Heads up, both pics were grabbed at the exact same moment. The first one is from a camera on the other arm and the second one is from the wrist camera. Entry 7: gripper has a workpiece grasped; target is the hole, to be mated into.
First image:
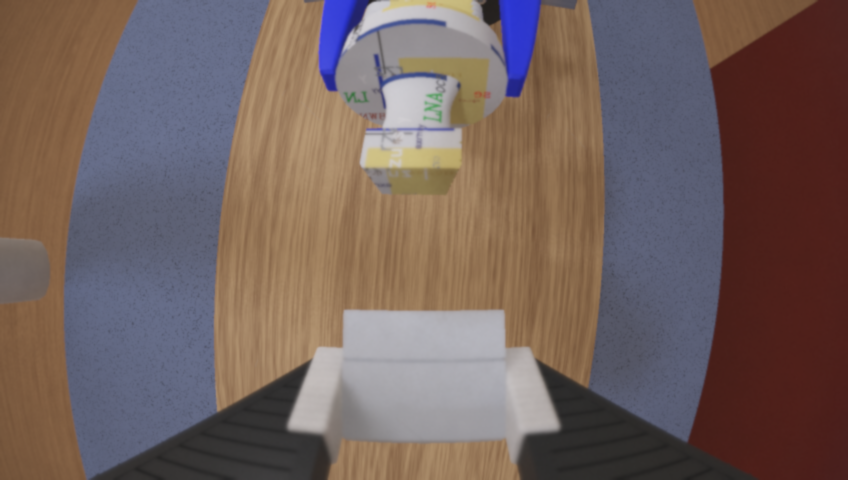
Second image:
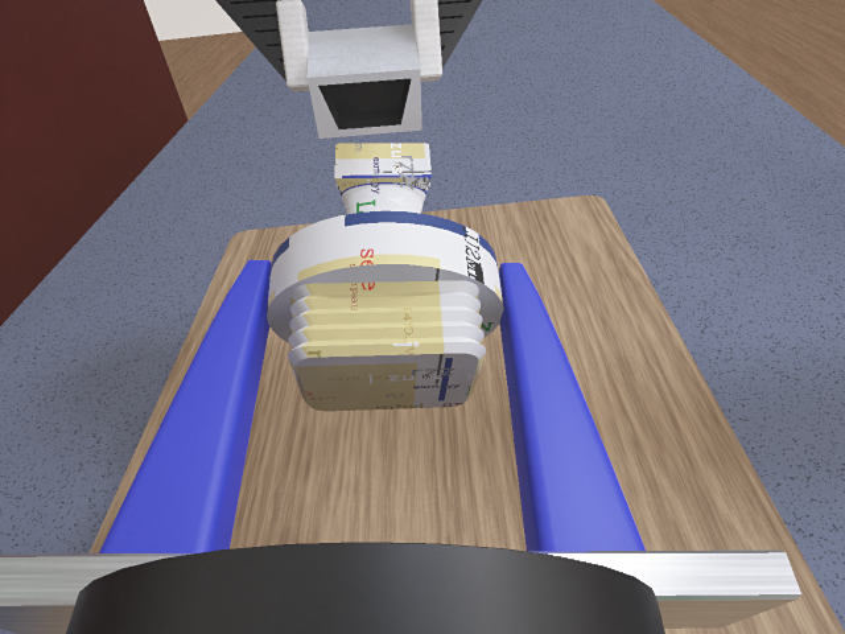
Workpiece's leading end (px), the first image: [411, 181]
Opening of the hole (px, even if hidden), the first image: [424, 315]
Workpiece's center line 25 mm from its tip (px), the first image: [419, 101]
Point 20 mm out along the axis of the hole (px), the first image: [424, 221]
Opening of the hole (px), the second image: [367, 105]
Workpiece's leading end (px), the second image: [382, 160]
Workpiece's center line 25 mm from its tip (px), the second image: [385, 247]
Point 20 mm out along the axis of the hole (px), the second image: [371, 152]
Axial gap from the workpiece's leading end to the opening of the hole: 27.9 mm
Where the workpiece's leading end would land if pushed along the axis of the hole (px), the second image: [376, 92]
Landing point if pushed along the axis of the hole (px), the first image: [410, 313]
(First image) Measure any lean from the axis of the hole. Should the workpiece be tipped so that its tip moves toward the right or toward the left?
Its tip should move toward the right.
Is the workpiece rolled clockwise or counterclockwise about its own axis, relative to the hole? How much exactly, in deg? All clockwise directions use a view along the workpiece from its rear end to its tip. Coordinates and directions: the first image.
3 degrees clockwise
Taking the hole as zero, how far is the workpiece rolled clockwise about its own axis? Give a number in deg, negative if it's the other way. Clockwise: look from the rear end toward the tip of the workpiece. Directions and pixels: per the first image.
3
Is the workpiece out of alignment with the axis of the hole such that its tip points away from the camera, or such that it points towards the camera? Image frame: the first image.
Towards
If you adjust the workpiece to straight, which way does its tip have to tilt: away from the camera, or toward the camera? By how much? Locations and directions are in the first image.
Away from the camera, 8 degrees
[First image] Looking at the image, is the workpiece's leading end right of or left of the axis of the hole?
Left
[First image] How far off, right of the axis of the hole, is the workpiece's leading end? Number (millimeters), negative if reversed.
-2.7
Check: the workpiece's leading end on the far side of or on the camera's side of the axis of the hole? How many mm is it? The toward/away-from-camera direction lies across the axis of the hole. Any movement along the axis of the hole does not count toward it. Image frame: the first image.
3.4 mm to the camera's side
